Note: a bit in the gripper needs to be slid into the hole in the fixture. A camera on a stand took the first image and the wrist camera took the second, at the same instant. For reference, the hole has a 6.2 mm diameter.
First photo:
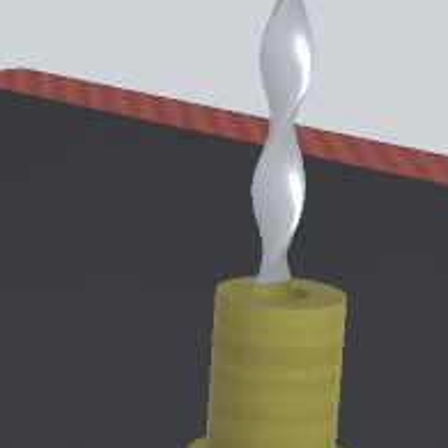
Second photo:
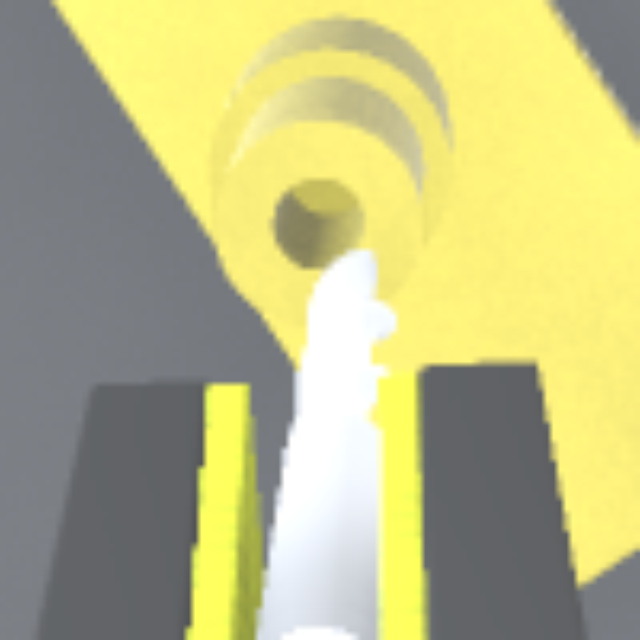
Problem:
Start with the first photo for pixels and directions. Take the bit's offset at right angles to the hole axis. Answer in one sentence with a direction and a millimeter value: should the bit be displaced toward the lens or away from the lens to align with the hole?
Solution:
It should be displaced 5 mm toward the lens.

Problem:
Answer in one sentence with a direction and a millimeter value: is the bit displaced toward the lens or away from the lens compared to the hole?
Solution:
It is displaced 5 mm away from the lens.

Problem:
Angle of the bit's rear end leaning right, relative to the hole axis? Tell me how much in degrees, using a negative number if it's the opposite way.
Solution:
-0.5

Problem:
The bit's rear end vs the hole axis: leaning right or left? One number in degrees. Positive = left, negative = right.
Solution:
0.5
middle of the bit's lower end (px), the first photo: (273, 279)
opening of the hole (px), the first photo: (281, 292)
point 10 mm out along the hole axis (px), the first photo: (287, 200)
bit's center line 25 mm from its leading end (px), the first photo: (286, 51)
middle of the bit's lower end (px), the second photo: (355, 289)
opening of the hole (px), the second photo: (319, 224)
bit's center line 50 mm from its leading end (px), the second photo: (332, 544)
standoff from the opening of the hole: 0 mm
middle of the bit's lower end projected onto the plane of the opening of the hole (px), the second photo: (355, 288)
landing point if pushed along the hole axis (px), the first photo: (272, 281)

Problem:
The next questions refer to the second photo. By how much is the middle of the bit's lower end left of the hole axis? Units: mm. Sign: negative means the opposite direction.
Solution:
-2

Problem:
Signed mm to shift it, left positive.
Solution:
2 mm
